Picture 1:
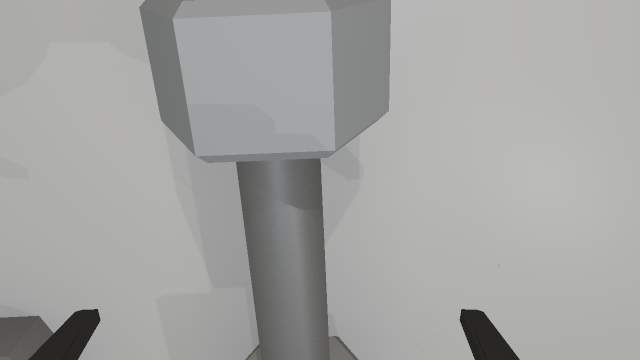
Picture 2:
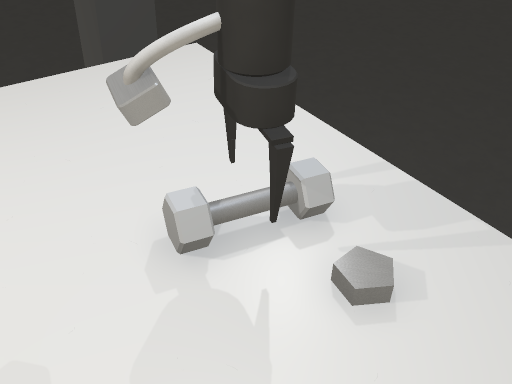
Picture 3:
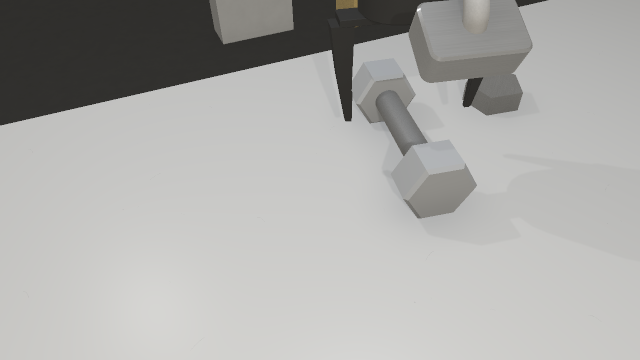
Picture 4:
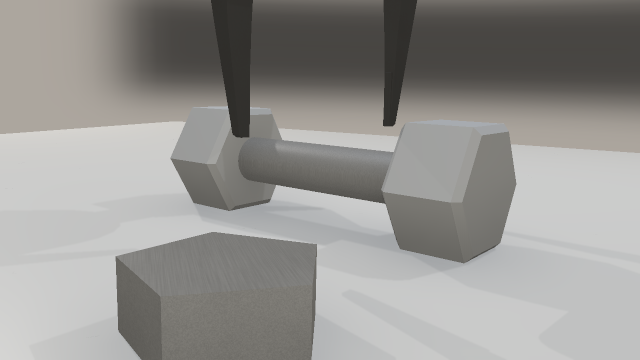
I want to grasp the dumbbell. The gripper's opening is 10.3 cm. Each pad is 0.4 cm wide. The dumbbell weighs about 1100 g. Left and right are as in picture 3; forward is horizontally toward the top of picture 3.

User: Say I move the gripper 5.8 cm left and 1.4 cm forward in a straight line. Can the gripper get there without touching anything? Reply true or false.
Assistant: true
